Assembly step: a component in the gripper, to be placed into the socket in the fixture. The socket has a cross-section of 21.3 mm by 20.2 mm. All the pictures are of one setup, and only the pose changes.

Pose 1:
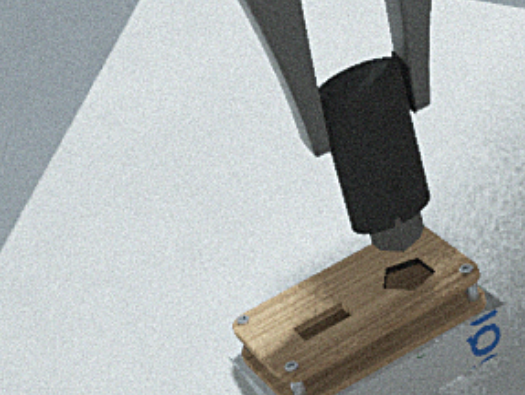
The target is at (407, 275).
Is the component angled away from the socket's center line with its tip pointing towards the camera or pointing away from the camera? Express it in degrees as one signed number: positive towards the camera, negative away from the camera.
0

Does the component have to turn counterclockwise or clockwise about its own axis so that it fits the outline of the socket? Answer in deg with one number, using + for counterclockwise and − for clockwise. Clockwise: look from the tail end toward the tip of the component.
0

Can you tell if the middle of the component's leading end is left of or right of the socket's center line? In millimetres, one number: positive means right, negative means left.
0
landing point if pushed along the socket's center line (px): (407, 275)
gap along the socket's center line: 17 mm

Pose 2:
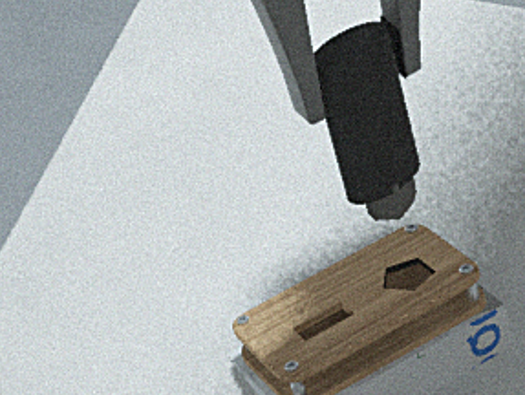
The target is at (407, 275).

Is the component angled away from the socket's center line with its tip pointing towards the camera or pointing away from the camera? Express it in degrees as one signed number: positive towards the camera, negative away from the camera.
0

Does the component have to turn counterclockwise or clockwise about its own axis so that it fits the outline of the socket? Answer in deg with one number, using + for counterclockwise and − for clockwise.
-12
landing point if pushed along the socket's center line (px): (407, 271)
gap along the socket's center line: 30 mm

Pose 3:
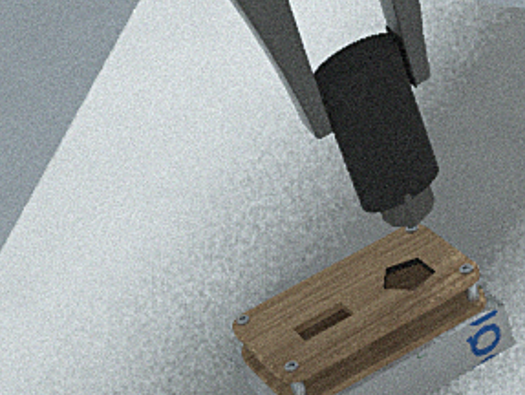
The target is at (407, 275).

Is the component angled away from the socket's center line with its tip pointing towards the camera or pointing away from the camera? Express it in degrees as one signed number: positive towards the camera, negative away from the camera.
-2

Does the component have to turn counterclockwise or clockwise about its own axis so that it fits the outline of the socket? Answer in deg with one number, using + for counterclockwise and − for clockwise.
-1

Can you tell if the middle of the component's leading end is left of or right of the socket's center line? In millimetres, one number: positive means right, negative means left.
+7
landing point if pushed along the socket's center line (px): (423, 268)
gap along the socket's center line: 26 mm

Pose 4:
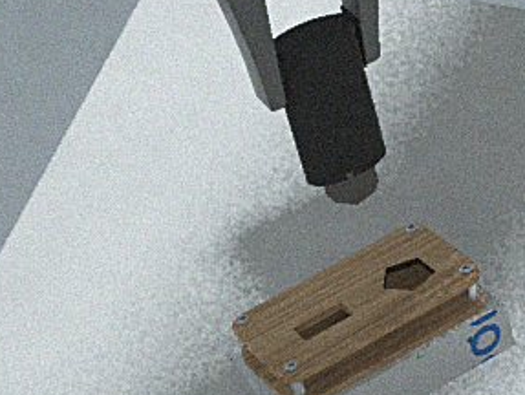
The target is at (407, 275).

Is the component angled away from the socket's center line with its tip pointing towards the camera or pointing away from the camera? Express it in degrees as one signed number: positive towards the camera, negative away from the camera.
0

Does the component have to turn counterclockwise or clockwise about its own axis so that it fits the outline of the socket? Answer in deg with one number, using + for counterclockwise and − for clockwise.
+6

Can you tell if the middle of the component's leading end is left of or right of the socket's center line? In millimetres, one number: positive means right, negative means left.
-12
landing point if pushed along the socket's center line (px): (369, 247)
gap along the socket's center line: 27 mm

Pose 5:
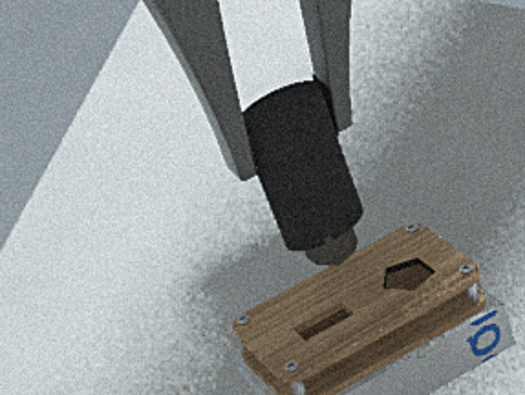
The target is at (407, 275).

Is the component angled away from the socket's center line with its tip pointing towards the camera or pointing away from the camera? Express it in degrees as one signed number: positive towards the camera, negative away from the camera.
-2

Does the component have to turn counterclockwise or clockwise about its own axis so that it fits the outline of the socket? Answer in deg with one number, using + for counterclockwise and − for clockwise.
+4

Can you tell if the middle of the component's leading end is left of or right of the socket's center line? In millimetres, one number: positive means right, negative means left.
-25
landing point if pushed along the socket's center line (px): (340, 274)
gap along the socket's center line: 10 mm

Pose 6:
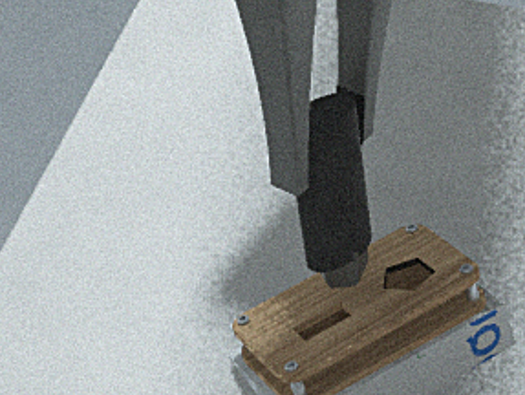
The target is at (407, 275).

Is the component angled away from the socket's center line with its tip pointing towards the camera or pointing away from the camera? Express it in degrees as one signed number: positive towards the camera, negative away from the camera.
+1

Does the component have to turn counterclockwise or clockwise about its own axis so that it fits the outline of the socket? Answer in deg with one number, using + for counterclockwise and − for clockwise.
-25

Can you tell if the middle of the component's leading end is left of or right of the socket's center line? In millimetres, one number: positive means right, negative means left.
-24
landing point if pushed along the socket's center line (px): (347, 290)
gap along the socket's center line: 6 mm

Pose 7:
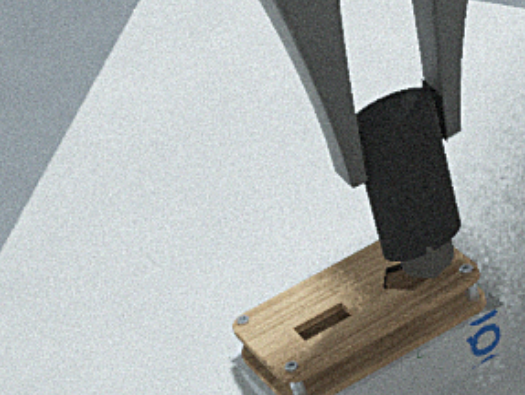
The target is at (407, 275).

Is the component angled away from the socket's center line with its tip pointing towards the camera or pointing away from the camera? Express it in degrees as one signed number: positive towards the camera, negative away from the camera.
-1

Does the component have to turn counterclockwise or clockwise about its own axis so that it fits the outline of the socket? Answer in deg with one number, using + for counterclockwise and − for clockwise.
0

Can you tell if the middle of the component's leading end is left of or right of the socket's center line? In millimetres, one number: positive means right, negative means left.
+9
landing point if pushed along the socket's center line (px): (430, 273)
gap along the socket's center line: 3 mm

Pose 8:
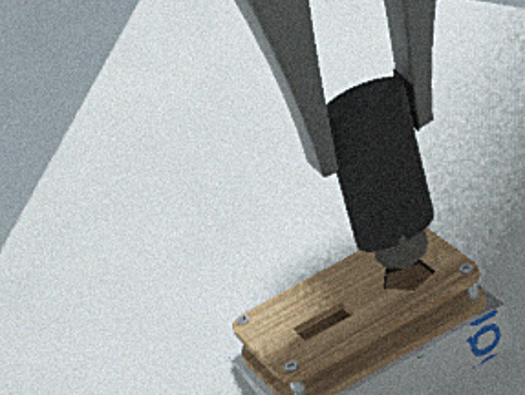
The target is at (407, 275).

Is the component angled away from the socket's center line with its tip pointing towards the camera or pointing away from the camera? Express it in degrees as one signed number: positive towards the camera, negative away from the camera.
0

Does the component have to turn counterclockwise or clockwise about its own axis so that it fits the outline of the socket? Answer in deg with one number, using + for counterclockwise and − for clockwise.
0

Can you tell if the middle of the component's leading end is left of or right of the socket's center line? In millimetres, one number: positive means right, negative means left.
0
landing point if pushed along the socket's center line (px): (407, 275)
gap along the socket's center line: 9 mm
